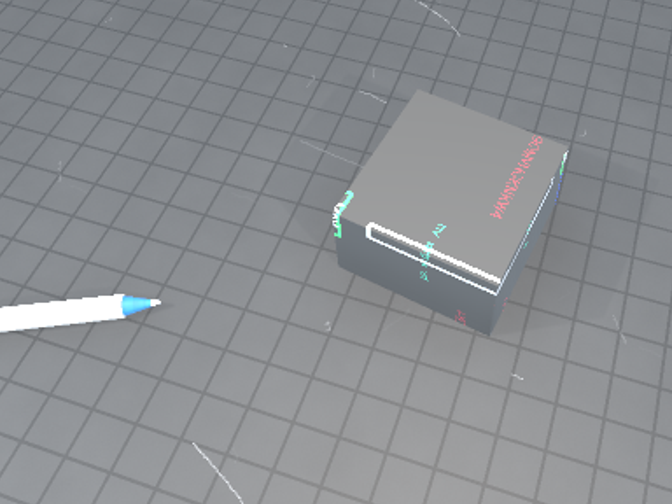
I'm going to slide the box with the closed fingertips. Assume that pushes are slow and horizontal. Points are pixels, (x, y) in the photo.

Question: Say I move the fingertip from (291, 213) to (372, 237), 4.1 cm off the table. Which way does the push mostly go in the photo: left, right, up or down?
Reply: right

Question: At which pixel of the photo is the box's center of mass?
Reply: (452, 207)

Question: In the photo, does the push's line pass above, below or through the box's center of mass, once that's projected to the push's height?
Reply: Below it

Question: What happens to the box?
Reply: It slides, and turns counterclockwise by about 20° (seen from above).
